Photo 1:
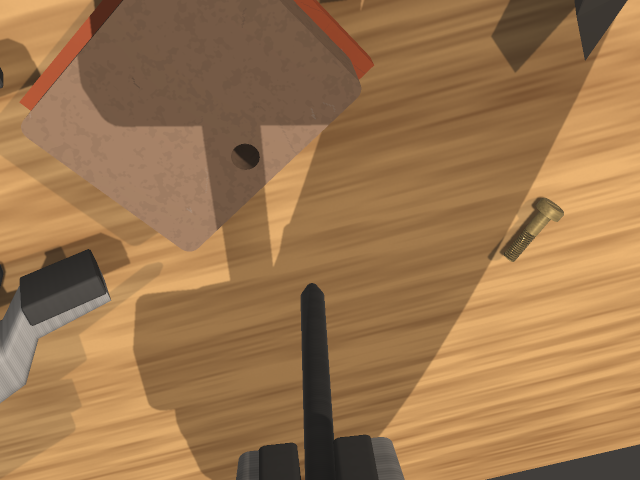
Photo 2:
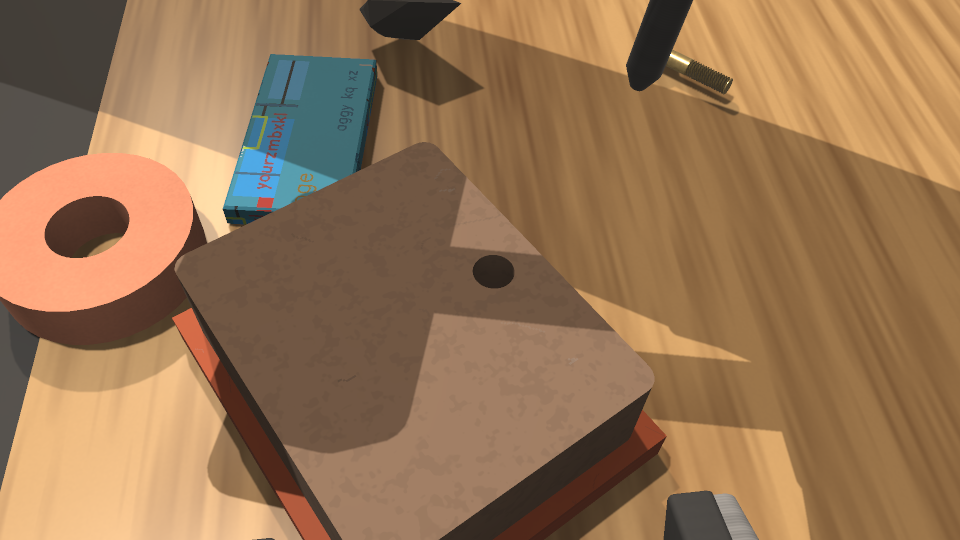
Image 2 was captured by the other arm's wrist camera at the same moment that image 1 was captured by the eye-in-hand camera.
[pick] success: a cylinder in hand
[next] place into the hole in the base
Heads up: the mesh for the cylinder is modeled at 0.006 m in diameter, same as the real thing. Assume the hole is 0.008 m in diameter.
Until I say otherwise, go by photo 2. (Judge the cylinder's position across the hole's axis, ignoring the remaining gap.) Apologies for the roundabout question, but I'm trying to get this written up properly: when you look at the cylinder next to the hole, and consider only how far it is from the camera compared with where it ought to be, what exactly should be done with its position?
Move it closer to the camera
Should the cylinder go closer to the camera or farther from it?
Closer
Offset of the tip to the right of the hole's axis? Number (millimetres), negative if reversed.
+19.5
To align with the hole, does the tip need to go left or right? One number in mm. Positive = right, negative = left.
-19.5
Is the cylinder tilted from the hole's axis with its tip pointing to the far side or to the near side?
Far side
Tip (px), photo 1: (311, 287)
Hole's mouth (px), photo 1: (245, 156)
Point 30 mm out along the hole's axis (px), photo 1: (243, 210)
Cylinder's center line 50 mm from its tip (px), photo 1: (320, 464)
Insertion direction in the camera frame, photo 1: [-0.08, -0.53, 0.84]
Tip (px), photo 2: (637, 85)
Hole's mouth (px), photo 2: (493, 271)
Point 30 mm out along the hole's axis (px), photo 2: (502, 159)
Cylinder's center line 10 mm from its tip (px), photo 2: (656, 37)
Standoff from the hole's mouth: 34.8 mm
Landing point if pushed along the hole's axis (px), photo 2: (604, 221)
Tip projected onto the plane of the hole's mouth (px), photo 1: (303, 217)
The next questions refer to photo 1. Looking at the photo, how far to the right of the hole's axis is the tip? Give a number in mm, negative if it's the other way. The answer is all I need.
+15.6
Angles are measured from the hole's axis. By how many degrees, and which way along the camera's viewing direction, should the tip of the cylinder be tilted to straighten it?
6° away from the camera
